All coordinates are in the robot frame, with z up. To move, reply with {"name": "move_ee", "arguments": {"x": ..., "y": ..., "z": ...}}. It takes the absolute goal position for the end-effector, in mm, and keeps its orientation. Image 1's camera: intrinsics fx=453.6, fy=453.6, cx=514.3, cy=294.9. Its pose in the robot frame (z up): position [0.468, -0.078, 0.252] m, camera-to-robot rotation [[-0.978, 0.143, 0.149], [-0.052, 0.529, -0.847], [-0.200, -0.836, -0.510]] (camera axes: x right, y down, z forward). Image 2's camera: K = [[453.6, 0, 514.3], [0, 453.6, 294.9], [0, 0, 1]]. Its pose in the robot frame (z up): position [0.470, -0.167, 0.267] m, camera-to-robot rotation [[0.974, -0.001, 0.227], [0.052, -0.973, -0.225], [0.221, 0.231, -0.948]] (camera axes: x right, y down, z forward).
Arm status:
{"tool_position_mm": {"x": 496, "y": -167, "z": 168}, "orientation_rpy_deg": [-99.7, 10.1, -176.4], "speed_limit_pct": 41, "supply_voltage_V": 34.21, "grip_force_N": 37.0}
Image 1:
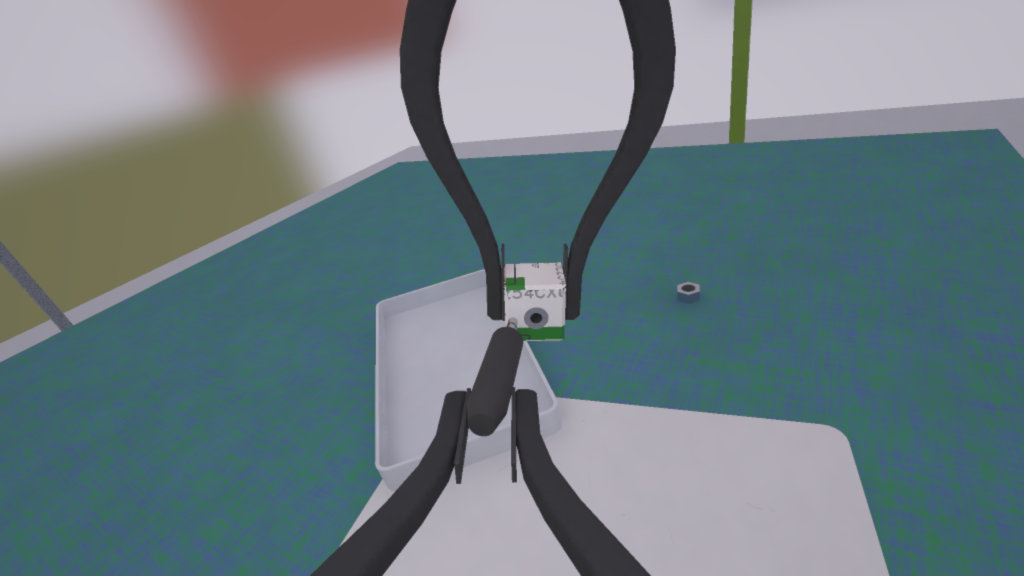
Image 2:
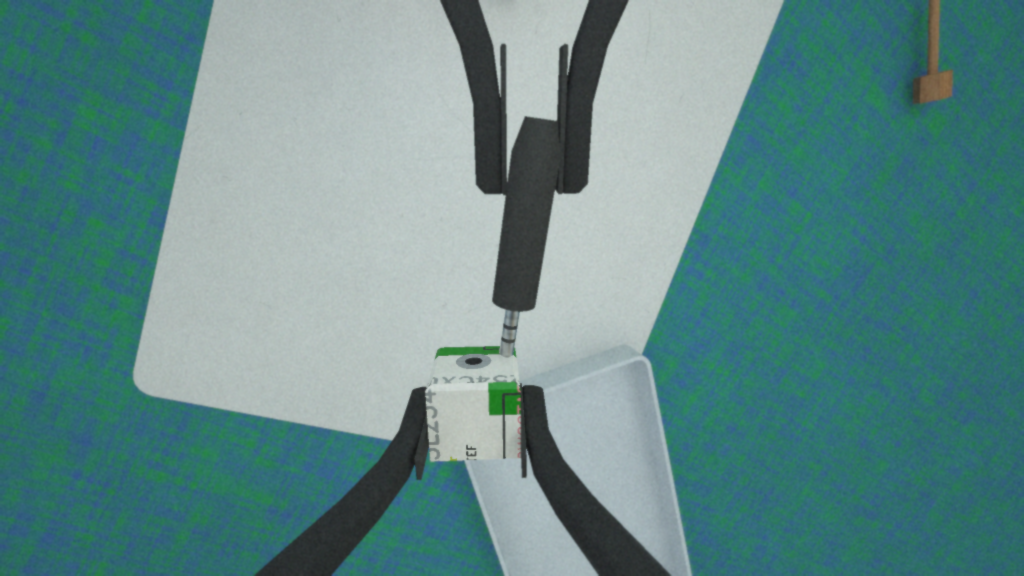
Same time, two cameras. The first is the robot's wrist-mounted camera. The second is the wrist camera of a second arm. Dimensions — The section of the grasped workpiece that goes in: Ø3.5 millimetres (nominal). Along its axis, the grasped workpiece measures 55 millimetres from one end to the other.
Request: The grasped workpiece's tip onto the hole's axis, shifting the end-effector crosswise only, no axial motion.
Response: {"name": "move_ee", "arguments": {"x": 488, "y": -168, "z": 167}}
